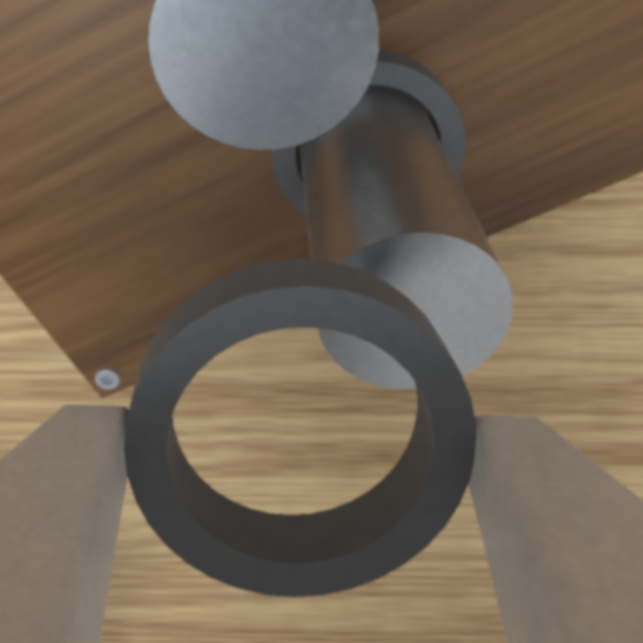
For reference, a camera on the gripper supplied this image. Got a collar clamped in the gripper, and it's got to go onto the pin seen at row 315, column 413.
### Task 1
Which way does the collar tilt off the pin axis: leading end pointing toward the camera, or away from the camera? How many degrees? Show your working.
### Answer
If it were straight, the collar would be seen about 45° from end-on
It's seen about 33° from end-on
Its rear end leans 45 - 33 = 12° toward the camera, so its leading end points away from the camera
Answer: away, 12°
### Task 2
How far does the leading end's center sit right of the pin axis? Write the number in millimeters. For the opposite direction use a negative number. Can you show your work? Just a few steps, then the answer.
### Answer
Leading end at (294, 409), pin at (413, 315)
Gap along the axis ≈ 14.6 mm
Pushed straight on, it lands at (290, 317)
Its miss has a component of 122.2 px left
Scale that way ≈ 8.56 px/mm
Offset = 122.2 / 8.56 = 14.3 mm
Answer: -14.3
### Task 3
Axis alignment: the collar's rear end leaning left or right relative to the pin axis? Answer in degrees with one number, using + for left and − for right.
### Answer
-5
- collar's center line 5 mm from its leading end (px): (299, 439)
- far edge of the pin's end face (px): (422, 388)
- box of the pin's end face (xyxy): [317, 233, 512, 388]
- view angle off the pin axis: 39°
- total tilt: 12°
